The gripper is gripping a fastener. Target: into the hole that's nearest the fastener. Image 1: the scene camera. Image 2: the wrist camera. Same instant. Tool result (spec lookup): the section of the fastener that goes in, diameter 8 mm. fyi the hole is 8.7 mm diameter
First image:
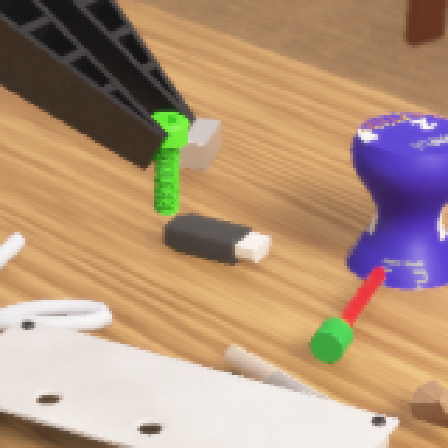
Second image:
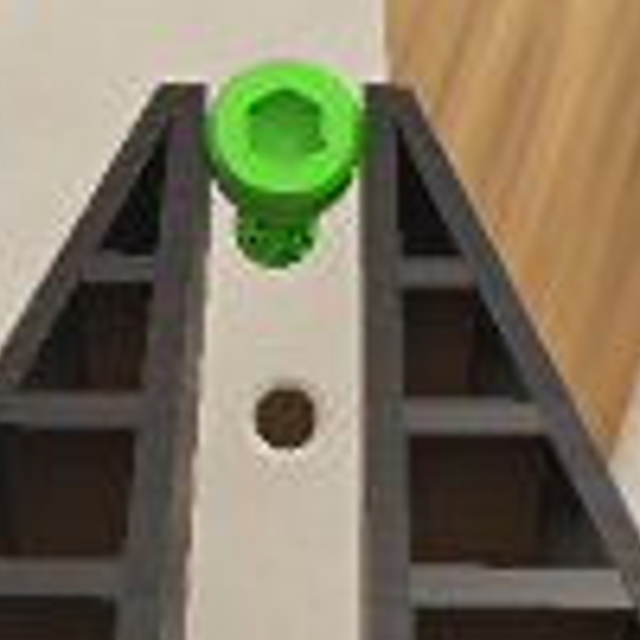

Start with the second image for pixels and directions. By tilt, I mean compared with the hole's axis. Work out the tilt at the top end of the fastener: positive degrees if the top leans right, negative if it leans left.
+2°

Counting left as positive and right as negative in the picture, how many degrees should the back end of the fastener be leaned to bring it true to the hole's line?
2°

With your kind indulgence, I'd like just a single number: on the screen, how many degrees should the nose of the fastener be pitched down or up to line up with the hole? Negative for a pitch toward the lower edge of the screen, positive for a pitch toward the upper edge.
+3°

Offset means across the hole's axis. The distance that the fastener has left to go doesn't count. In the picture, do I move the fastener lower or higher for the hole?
Move it lower in the picture.
